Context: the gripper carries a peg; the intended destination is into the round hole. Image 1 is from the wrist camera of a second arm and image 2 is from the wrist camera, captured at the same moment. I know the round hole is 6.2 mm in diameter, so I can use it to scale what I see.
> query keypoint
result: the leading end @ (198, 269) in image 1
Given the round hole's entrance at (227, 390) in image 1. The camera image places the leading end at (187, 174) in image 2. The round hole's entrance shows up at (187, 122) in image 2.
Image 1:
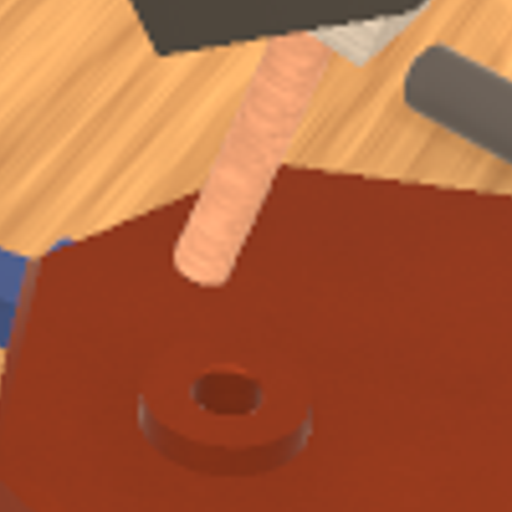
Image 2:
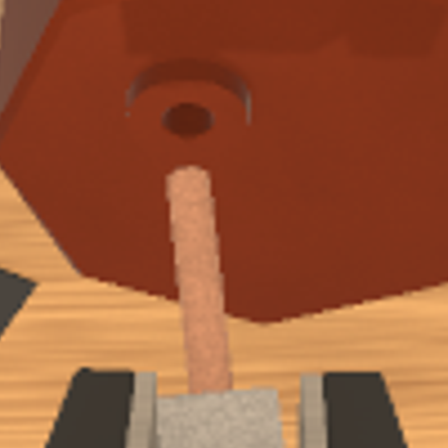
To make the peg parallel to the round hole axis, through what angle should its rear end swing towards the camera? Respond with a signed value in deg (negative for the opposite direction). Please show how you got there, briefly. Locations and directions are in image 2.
Leading end at (187, 174)
30 mm back along its center line: (214, 416)
If it were straight, that would be at (180, 387)
The difference has a component of 36.4 px farther from the camera
At about 5.01 px/mm, that's 36.4 / 5.01 = 7.3 mm
Its rear end leans asin(7.3 / 30) = 14° that way, so its leading end points closer to the camera
Answer: 14

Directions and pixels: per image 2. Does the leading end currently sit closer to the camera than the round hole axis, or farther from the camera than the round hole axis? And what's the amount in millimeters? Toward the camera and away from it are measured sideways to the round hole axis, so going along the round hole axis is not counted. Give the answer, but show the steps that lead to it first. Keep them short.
Image 2: leading end at (187, 174), round hole at (187, 122)
Image 1: leading end at (198, 269), round hole at (227, 390)
Let g be the gap along the axis, d the offset away from image 2's camera, and s the offset to the right in image 2
s ≈ 0.2 mm
In image 2 it looks 6.1 mm out along the axis: 0.74 g + 0.67 d = 6.1
In image 1 it looks 10.1 mm out along the axis: 0.77 g - 0.27 d + 0.59 s = 10.1
Solving: g = 11.6 mm, d = -3.8 mm
Answer: Closer, 3.8 mm

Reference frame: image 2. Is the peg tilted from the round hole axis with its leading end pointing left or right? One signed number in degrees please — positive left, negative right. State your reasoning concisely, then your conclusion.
Leading end at (187, 174)
30 mm back along its center line: (214, 416)
If it were straight, that would be at (180, 387)
The difference has a component of 35.6 px right
At about 9.22 px/mm, that's 35.6 / 9.22 = 3.9 mm
Its rear end leans asin(3.9 / 30) = 7° that way, so its leading end points left
Answer: 7

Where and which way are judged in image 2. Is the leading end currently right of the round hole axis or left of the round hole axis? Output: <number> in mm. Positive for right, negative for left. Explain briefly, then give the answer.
Leading end at (187, 174), round hole at (187, 122)
Gap along the axis ≈ 11.7 mm
Pushed straight in, it lands at (189, 100)
Its miss has a component of 1.3 px right
Scale that way ≈ 8.17 px/mm
Offset = 1.3 / 8.17 = 0.2 mm
Answer: 0.2
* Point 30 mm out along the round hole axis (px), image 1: (254, 108)
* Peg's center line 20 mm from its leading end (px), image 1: (282, 87)
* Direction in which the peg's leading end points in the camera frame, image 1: [-0.42, 0.64, 0.64]
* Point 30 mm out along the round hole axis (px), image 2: (181, 320)
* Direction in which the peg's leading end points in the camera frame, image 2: [-0.06, -0.85, 0.53]
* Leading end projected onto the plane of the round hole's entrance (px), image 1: (190, 373)
